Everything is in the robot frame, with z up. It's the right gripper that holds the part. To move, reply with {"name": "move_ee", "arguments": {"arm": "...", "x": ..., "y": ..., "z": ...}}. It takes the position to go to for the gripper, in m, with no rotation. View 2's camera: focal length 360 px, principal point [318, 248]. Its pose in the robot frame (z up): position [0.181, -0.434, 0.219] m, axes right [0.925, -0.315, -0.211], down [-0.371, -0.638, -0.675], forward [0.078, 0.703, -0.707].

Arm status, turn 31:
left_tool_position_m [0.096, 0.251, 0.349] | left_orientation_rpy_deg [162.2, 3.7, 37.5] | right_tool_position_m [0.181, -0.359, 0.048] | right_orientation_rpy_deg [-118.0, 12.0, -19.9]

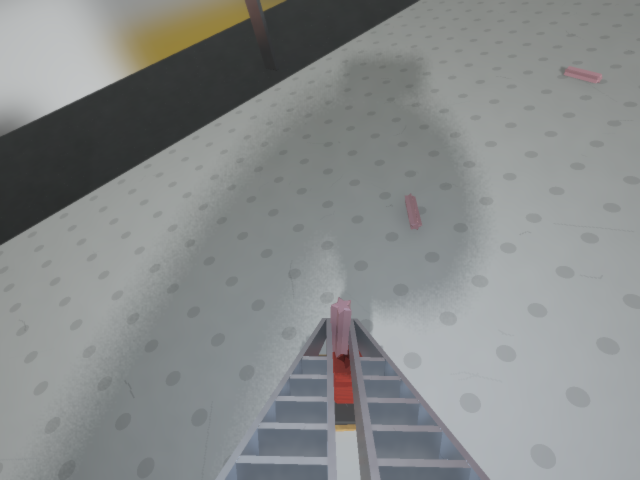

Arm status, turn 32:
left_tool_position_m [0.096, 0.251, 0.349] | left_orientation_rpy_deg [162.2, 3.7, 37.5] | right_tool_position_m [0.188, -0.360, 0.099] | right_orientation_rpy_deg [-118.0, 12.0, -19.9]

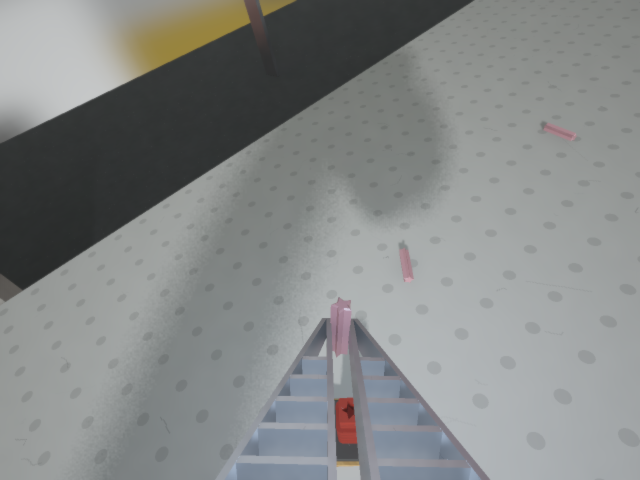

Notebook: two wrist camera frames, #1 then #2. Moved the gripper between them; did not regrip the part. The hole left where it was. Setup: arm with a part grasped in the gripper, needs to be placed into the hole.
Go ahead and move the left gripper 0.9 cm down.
{"name": "move_ee", "arguments": {"arm": "left", "x": 0.096, "y": 0.251, "z": 0.340}}
